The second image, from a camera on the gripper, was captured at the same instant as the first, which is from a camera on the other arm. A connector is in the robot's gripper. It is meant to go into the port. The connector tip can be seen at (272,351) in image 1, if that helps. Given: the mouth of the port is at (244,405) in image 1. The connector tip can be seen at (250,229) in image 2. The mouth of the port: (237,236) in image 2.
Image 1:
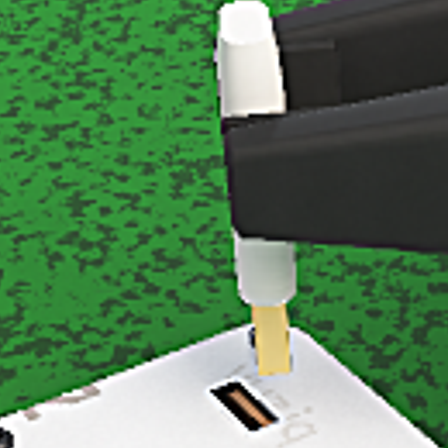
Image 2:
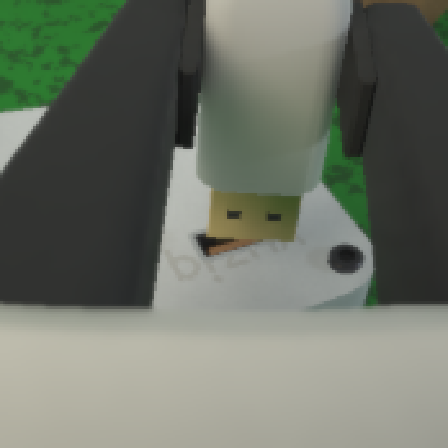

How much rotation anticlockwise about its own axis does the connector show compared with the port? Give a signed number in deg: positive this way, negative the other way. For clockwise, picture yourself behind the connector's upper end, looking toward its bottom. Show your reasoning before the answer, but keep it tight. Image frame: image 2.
Across its bottom, its midline runs from (207,226) to (293,231)
Matched to the port, that would run from (211,240) to (288,217)
So it's rolled about 27° clockwise
So: -27
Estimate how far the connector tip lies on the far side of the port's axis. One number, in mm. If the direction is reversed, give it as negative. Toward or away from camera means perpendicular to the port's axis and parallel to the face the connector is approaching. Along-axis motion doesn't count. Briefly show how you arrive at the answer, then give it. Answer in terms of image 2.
Image 2: bottom at (250,229), port at (237,236)
Image 1: bottom at (272,351), port at (244,405)
Let g be the gap along the axis, d the offset away from image 2's camera, and s the offset to the right in image 2
s ≈ 1.8 mm
In image 2 it looks 1.3 mm out along the axis: 0.63 g + 0.78 d - 0.01 s = 1.3
In image 1 it looks 4.6 mm across the axis (right is positive): -1.0 d + 0.06 s = 4.6
Solving: g = 7.7 mm, d = -4.5 mm
So: -4.5
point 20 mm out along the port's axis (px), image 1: (231,283)
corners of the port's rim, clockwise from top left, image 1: (208,391), (236,379), (280,420), (251,432)
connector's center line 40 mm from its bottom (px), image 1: (249,78)
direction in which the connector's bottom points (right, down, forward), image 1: [0.07, 0.75, 0.66]
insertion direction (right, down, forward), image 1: [0.07, 0.74, 0.67]
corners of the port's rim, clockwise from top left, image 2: (193,236), (266,215), (280,235), (205,257)
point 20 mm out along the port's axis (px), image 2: (246,148)
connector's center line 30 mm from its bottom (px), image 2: (270,74)
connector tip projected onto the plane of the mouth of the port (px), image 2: (246,259)
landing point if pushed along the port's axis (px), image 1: (276,396)
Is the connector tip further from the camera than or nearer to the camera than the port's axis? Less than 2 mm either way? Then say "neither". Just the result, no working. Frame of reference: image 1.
neither
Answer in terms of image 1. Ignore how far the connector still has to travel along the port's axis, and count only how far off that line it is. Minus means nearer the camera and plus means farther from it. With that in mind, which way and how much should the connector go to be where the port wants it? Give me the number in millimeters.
-1.6 mm
